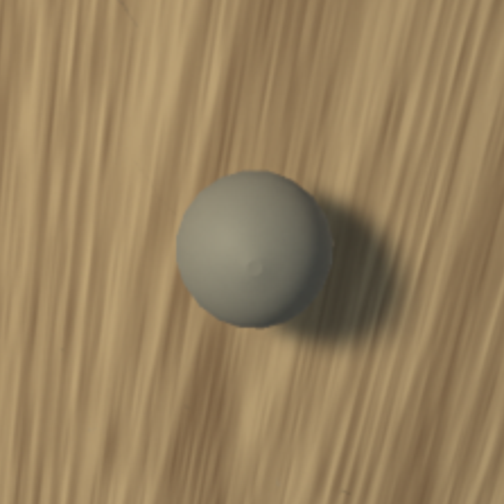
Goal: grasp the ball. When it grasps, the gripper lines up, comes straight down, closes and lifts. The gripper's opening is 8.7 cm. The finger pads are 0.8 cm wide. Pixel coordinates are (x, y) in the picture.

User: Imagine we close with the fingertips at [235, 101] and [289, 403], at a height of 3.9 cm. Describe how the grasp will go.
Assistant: It slips out of the fingers as they lift.
